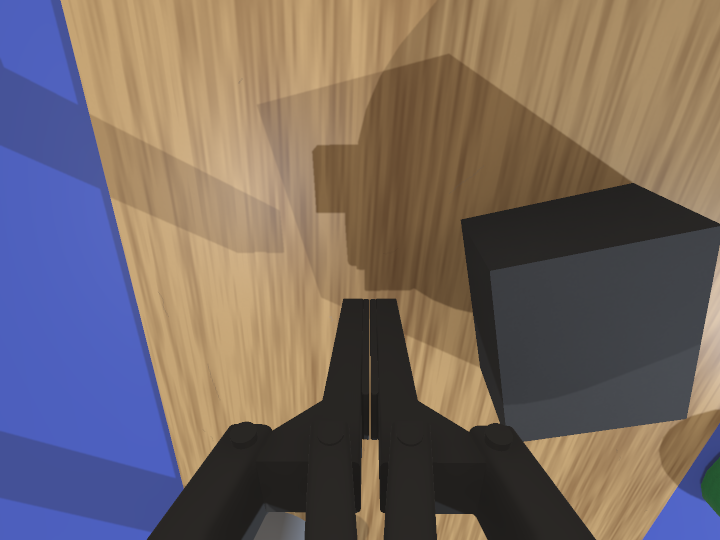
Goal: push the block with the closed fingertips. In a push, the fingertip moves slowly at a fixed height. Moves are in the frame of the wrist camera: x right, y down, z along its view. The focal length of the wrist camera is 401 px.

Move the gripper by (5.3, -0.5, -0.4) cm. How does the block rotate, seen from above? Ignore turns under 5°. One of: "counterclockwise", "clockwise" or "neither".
clockwise

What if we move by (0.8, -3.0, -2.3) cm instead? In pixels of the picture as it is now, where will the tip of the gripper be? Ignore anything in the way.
(406, 203)
